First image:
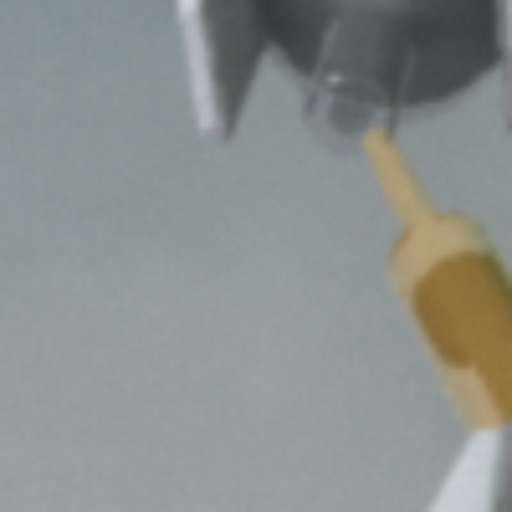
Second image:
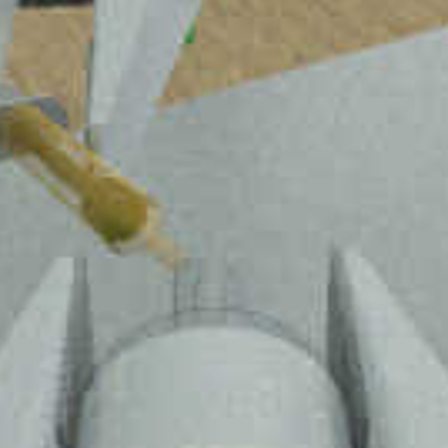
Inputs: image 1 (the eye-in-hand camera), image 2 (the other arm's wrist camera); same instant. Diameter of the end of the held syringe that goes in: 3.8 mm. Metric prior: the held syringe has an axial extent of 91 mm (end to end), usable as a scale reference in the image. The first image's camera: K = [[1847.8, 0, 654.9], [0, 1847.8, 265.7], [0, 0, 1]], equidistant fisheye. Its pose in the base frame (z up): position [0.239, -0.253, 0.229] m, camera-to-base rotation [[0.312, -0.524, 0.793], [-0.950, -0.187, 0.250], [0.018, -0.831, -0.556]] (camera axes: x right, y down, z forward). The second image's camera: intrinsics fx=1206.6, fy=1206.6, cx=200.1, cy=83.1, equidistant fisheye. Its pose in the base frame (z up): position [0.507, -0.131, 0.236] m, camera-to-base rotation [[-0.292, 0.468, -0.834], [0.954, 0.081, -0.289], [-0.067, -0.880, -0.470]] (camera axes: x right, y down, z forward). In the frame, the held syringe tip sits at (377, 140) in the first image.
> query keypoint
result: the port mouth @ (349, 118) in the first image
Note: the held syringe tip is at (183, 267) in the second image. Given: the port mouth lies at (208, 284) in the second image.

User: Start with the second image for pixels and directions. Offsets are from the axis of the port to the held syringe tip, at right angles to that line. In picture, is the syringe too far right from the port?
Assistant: No
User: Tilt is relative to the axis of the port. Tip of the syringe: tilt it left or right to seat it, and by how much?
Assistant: Left by 25°
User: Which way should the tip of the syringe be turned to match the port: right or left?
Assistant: Left
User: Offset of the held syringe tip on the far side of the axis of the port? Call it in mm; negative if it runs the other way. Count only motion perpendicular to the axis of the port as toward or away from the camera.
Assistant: 0
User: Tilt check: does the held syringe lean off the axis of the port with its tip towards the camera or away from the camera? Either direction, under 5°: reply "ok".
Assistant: towards
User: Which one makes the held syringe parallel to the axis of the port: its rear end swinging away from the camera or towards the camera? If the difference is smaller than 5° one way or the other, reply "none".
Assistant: towards
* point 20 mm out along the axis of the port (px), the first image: (318, 226)
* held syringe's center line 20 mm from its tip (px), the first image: (447, 270)
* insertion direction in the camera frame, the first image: [0.01, -0.57, 0.82]
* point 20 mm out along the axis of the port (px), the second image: (206, 204)
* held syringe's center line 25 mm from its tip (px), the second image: (115, 210)
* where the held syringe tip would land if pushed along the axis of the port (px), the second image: (183, 285)
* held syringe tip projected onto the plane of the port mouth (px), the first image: (382, 118)
